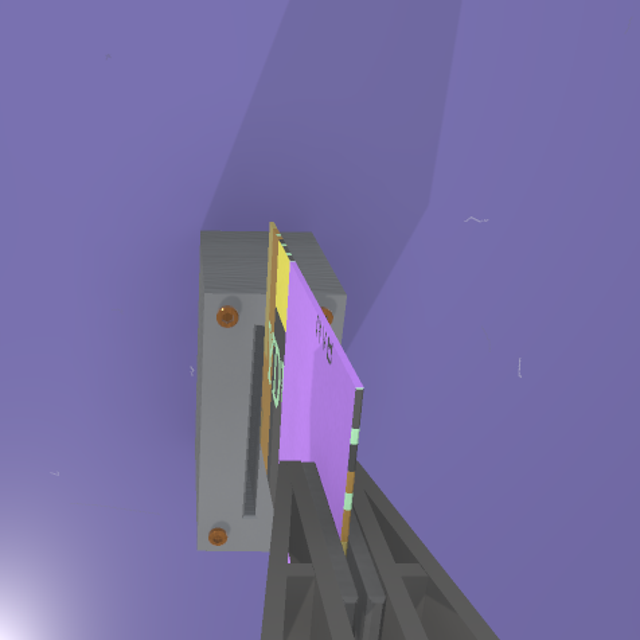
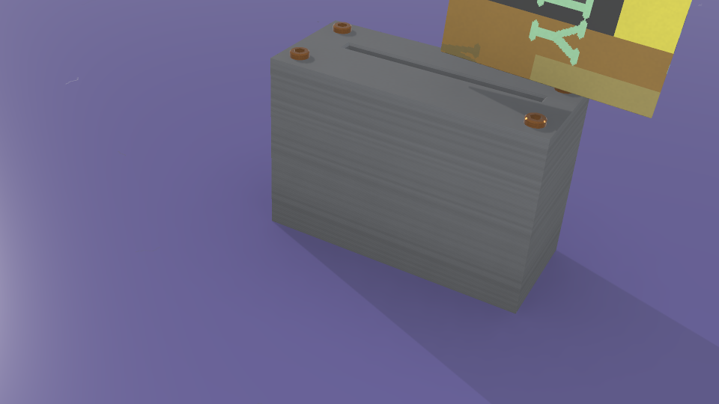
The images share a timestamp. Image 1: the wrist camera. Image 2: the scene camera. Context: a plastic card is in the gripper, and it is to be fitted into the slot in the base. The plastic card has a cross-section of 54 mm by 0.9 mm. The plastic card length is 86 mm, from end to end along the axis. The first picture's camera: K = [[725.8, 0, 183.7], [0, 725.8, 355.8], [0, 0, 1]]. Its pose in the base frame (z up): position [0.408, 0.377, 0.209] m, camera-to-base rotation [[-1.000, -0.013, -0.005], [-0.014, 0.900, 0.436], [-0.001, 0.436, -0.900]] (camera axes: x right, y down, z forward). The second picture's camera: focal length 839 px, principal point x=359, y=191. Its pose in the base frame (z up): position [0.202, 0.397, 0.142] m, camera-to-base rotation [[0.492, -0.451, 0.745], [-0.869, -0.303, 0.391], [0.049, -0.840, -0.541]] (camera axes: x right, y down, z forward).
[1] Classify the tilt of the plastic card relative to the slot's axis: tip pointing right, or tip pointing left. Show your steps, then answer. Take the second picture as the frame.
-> Tip at x=541, y=83
10 mm back along its center line: x=550, y=45
If it were straight, that would be at x=548, y=44
The difference has a component of 2.4 px right
At about 4.3 px/mm, that's 2.4 / 4.3 = 0.6 mm
Its back end leans asin(0.6 / 10) = 3° that way, so its tip points left
Answer: left
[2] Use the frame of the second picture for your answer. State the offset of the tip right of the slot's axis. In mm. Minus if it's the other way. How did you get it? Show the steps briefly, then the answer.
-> Tip at x=541, y=83, slot at x=439, y=70
Gap along the axis ≈ 4.2 mm
Pushed straight in, it lands at x=538, y=98
Its miss has a component of 101.8 px right
Scale that way ≈ 3.99 px/mm
Offset = 101.8 / 3.99 = 25.5 mm
Answer: 25.5
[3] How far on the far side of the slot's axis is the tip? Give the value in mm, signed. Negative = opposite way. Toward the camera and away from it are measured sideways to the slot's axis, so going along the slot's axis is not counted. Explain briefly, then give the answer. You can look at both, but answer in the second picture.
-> The second picture: tip at x=541, y=83, slot at x=439, y=70
The first picture: tip at x=266, y=337, slot at x=255, y=428
Let g be the gap along the axis, d the offset away from the second picture's camera, and s the offset to the right in the second picture
s ≈ 25.5 mm
In the second picture it looks -0.6 mm out along the axis: 0.91 g + 0.41 d - 0.03 s = -0.6
In the first picture it looks 5.8 mm across the axis (right is positive): -0.99 d - 0.13 s = 5.8
Solving: g = 4.3 mm, d = -9.2 mm
Answer: -9.2
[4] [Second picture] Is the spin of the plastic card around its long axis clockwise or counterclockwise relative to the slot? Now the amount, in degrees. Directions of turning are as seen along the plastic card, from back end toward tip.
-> 1 degree counterclockwise
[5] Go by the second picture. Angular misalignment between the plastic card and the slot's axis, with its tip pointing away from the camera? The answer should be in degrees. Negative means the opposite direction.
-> 1
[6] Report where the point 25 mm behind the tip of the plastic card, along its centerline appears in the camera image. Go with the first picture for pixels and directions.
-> x=279, y=382
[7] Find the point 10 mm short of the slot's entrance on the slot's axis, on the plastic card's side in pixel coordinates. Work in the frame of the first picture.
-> x=259, y=449
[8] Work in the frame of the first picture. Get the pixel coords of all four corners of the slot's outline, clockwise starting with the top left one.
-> x=256, y=326, x=268, y=326, x=255, y=517, x=244, y=516
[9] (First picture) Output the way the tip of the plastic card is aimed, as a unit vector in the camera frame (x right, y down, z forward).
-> [0.00, -0.38, 0.92]
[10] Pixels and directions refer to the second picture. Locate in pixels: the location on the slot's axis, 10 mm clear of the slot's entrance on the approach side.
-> x=443, y=34
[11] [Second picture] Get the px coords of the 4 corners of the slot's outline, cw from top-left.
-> x=343, y=47, x=349, y=43, x=545, y=96, x=541, y=100
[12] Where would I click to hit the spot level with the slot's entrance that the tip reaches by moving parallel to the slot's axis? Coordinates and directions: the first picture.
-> x=264, y=330
